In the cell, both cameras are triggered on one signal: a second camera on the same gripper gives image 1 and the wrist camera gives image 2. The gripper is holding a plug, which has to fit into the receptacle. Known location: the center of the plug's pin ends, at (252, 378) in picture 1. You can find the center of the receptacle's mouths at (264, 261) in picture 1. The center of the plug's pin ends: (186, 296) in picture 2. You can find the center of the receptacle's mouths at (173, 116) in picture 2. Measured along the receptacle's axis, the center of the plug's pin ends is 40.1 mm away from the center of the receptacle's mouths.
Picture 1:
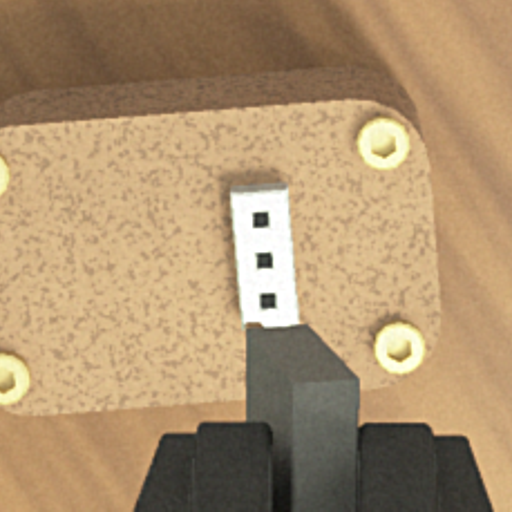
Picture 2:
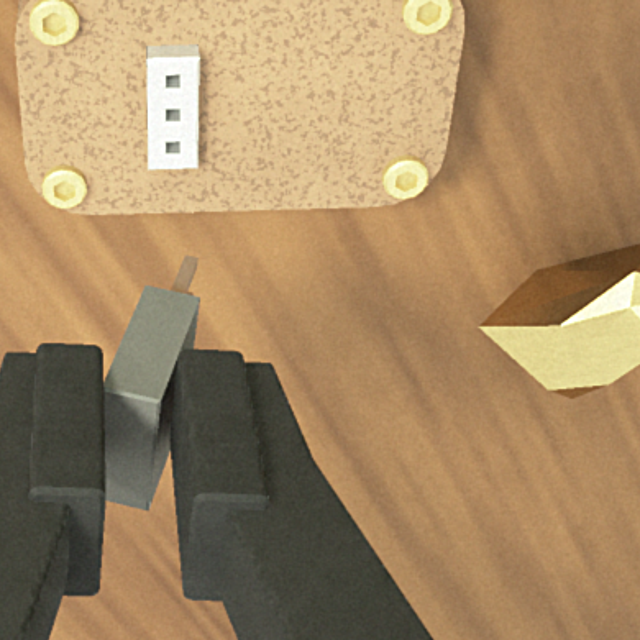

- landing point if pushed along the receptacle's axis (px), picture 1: (264, 261)
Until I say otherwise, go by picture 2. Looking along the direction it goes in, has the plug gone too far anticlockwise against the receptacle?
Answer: No
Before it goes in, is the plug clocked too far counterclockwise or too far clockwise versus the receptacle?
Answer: clockwise
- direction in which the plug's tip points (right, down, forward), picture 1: [-0.28, -0.08, 0.96]
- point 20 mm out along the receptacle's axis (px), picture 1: (258, 313)
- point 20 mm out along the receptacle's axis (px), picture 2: (179, 199)
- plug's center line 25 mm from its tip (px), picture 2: (129, 441)
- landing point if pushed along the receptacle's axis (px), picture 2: (173, 116)
